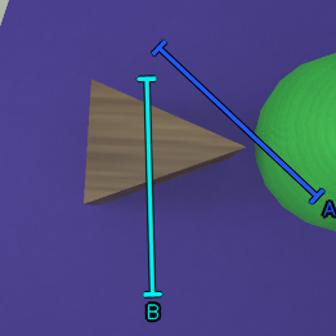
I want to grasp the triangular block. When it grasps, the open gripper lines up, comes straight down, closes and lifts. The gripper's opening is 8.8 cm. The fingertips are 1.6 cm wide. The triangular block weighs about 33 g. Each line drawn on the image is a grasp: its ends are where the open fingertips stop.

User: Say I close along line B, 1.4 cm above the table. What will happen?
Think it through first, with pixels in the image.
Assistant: Open fingertips: [146, 78] and [152, 294]
Way in: clear.
The fingers overlap it by 3.1 cm from their tips.
Width at the pads: 3.2 cm
Once gripped, the pads press on it about 20° from head-on.
Weight: about 33 g
Center of mass: [141, 150], 0.3 cm horizontally from the middle of where it's gripped
The pads can hold that.
Answer: It's held firmly, and lifts cleanly.
